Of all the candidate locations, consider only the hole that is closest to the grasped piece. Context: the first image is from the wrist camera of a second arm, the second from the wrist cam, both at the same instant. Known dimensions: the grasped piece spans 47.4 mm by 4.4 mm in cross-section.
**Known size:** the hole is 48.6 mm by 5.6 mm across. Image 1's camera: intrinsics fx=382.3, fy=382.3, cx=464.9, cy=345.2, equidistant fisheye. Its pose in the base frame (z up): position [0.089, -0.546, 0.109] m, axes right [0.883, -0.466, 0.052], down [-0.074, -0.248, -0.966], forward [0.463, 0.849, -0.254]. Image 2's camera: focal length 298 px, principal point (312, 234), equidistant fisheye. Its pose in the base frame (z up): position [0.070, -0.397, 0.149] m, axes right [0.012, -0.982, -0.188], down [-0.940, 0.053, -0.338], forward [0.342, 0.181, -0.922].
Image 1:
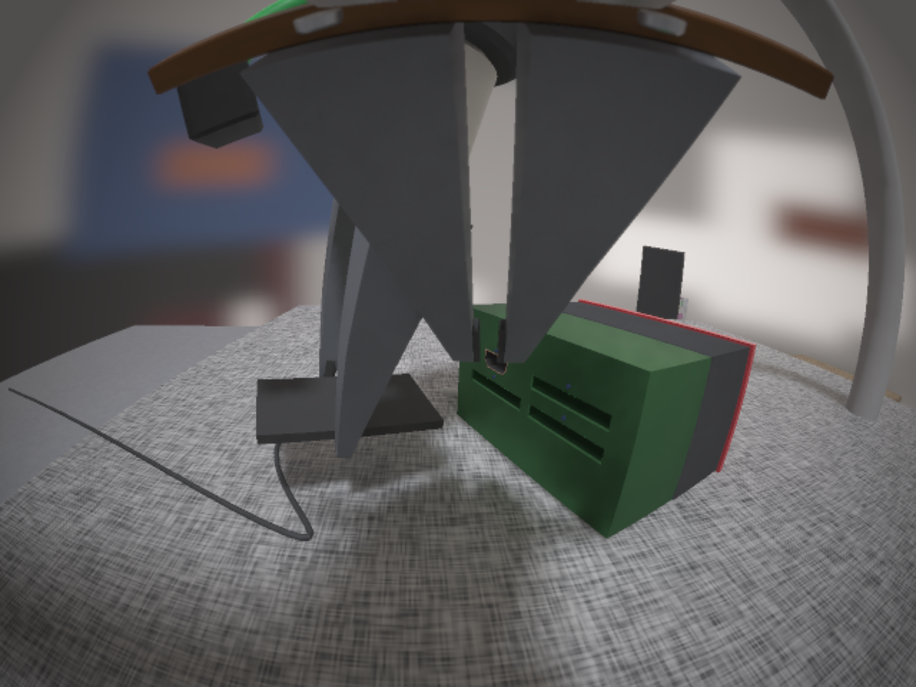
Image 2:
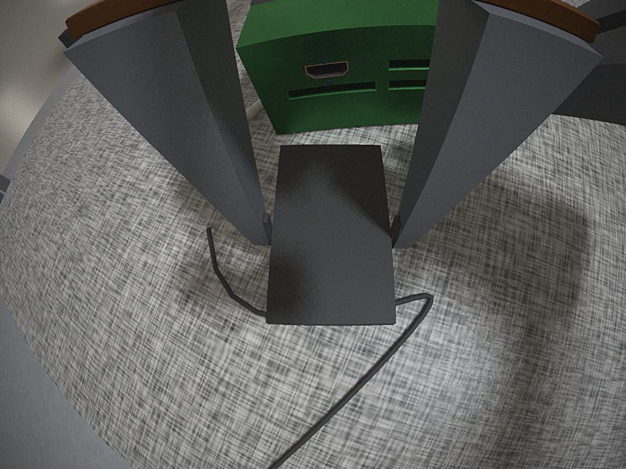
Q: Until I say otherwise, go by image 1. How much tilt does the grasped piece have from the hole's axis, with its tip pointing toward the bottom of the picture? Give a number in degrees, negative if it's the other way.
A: +3

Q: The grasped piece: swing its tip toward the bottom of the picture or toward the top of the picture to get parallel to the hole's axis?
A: up

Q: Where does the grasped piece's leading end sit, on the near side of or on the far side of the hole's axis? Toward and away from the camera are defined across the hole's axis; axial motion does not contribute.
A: far side

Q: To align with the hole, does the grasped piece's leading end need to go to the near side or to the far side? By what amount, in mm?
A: near side, 1.6 mm

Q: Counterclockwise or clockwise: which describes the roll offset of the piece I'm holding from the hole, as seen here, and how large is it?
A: Clockwise, 8°.

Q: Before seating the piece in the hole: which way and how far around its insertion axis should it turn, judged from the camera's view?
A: counterclockwise 8°

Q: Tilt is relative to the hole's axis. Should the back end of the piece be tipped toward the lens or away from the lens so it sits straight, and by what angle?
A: Away from the lens, 2°

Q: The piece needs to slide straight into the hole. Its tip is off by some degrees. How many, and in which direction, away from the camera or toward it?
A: 2 degrees, away from the camera.
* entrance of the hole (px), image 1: (493, 387)
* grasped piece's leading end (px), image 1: (424, 398)
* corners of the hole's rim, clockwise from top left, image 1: (472, 369), (519, 399), (518, 409), (471, 378)
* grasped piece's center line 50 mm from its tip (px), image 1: (324, 405)
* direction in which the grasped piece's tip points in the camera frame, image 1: [0.88, -0.02, 0.48]
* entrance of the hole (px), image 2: (331, 89)
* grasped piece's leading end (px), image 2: (330, 146)
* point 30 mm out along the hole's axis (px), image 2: (332, 130)
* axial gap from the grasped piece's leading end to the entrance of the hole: 39.4 mm
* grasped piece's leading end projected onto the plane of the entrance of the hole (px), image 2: (329, 91)
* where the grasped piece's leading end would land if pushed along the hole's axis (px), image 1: (491, 388)

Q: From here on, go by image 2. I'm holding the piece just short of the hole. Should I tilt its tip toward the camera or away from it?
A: Toward the camera.

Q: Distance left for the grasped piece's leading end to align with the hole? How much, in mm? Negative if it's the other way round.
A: -1.2

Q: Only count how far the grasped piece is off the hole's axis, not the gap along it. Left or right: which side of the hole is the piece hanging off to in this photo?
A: left

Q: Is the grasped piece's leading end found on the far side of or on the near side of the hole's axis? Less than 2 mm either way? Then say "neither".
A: neither
